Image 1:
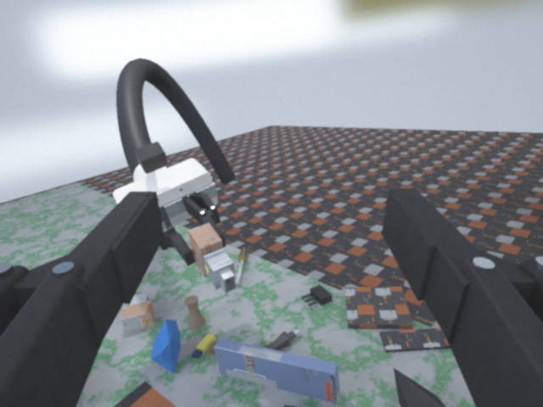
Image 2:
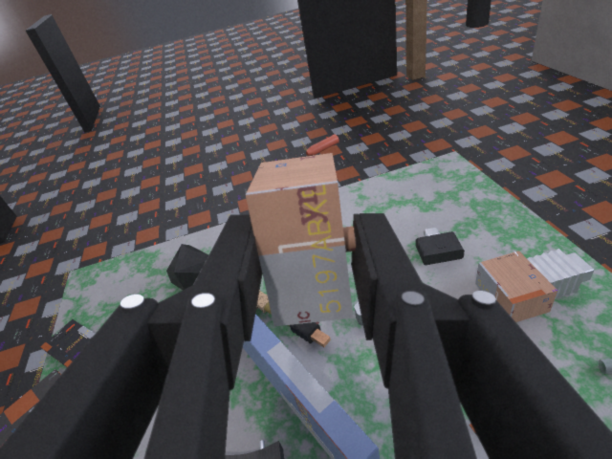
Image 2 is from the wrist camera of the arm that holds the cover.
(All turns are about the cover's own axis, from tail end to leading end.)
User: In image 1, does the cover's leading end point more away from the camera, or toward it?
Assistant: toward
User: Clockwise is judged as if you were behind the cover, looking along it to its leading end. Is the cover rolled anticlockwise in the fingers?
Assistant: yes
